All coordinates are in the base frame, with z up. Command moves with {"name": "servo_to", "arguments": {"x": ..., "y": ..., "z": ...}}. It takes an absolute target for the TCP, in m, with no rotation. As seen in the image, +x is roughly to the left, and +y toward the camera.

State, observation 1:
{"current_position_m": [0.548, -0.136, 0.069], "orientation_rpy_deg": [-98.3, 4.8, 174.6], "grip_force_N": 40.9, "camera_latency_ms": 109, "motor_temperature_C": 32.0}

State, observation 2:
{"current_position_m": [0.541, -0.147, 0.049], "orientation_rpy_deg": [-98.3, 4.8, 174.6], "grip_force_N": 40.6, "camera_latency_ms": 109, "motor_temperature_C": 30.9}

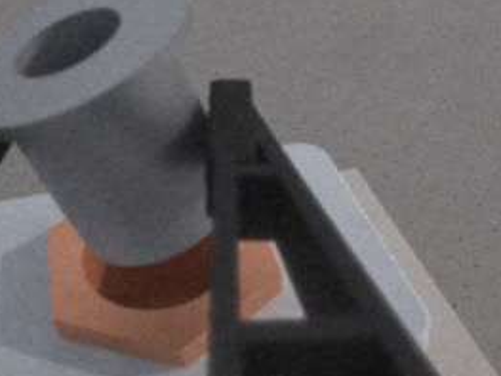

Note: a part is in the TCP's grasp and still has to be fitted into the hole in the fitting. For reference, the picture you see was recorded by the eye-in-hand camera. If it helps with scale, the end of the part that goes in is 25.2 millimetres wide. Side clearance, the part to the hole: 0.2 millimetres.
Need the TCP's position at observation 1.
[0.548, -0.136, 0.069]

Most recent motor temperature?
30.9 C

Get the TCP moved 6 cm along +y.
{"name": "servo_to", "arguments": {"x": 0.541, "y": -0.087, "z": 0.049}}
